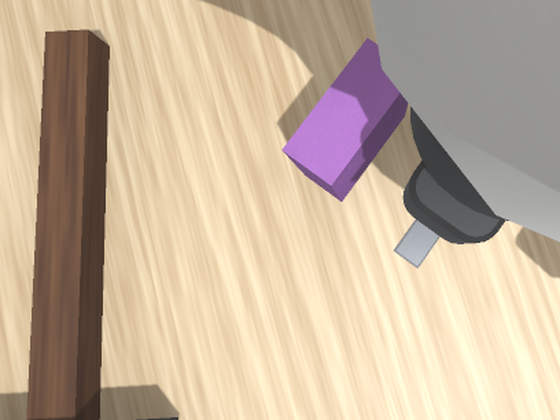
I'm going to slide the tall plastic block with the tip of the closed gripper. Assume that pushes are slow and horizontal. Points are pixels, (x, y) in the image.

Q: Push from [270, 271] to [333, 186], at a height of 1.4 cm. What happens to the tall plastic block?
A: It slides along with almost no turn.
